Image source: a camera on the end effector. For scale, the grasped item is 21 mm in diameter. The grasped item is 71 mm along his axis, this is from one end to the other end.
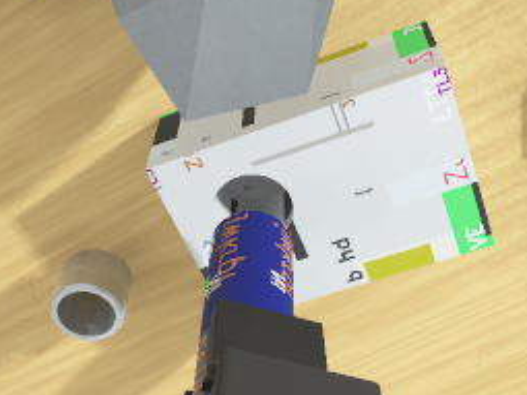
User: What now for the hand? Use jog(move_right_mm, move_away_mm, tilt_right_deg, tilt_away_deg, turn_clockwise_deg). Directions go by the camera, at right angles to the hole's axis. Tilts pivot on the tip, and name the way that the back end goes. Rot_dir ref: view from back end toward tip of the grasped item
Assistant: jog(-0.2, -0.5, 0, 0, 0)
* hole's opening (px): (253, 209)
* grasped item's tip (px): (251, 244)
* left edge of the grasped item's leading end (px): (211, 241)
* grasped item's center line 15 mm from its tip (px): (250, 278)
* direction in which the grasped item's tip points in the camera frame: [0.00, -0.58, 0.81]
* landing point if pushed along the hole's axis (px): (253, 211)
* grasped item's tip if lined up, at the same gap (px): (251, 242)
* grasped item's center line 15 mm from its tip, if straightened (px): (250, 278)
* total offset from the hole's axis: 1 mm
